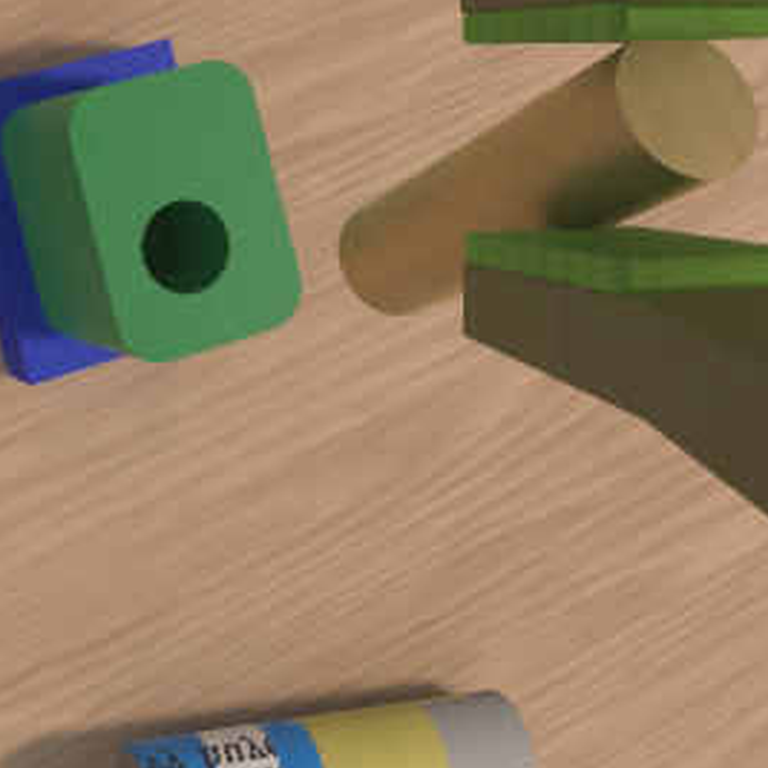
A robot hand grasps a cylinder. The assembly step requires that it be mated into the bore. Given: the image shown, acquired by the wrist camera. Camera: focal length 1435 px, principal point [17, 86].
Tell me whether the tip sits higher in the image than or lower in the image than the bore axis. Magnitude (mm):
0.6 mm higher
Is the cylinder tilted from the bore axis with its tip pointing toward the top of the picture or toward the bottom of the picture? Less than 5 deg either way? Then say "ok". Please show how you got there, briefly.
Tip at [391, 258]
30 mm back along its center line: [566, 166]
If it were straight, that would be at [580, 274]
The difference has a component of 106.8 px toward the top of the picture
At about 12.22 px/mm, that's 106.8 / 12.22 = 8.7 mm
Its rear end leans asin(8.7 / 30) = 17° that way, so its tip points toward the bottom of the picture
Final answer: down
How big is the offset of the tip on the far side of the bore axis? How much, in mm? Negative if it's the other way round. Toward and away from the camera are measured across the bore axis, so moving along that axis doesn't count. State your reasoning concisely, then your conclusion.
Tip at [391, 258], bore at [185, 246]
Gap along the axis ≈ 44.6 mm
Pushed straight in, it lands at [218, 245]
Its miss has a component of 32.4 px further from the camera
Scale that way ≈ 7.13 px/mm
Offset = 32.4 / 7.13 = 4.5 mm
Final answer: +4.5
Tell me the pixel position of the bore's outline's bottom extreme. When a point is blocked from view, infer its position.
[182, 294]
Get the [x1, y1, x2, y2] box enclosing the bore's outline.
[141, 200, 229, 294]
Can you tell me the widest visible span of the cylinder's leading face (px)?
120
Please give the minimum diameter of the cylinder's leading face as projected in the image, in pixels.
99
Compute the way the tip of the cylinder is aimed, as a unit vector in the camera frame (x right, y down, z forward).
[-0.25, 0.36, 0.90]
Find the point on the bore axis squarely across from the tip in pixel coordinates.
[350, 261]
